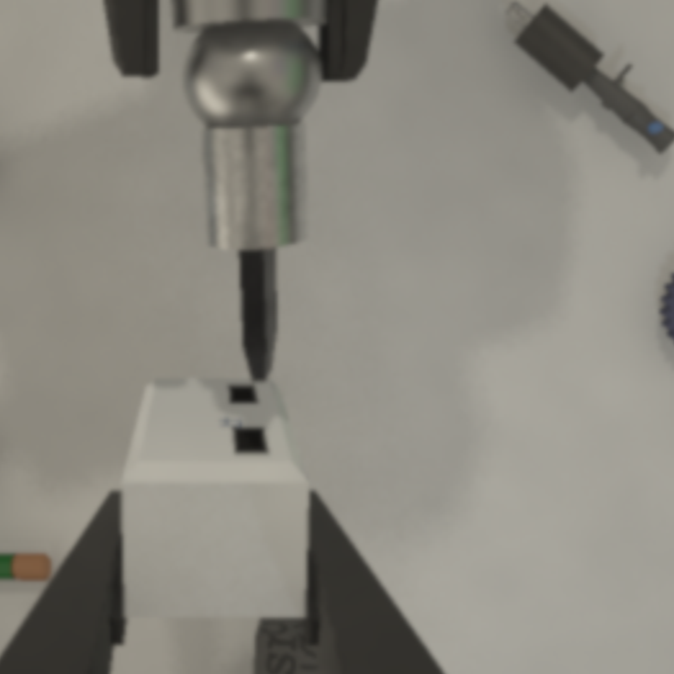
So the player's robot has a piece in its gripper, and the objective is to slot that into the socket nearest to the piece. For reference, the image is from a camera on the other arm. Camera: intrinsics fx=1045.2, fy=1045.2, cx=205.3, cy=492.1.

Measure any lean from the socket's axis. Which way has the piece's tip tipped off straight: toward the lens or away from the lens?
Away from the lens, by 3°.
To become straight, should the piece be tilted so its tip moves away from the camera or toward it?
It should be tilted so its tip moves toward the camera.
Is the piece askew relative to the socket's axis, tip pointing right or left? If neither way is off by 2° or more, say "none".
right
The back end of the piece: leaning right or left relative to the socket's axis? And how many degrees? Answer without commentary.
3° left
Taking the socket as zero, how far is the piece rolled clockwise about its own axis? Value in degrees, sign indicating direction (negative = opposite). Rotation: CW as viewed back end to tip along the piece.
+10
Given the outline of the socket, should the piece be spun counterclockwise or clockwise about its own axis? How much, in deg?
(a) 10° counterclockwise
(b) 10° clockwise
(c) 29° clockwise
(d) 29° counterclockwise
a
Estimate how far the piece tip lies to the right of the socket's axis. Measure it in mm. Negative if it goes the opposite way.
+1.4
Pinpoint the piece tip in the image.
(262,375)
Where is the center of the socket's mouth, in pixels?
(249,440)
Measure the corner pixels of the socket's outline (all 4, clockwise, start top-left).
(233,427), (262,427), (267,453), (236,453)
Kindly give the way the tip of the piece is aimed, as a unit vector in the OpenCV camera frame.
[0.05, 0.94, 0.35]
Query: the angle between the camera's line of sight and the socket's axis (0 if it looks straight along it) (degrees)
75
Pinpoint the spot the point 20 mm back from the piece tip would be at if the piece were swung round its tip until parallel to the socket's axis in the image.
(265,204)
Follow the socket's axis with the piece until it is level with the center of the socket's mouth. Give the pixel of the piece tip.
(261,438)
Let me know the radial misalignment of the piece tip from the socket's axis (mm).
1.7
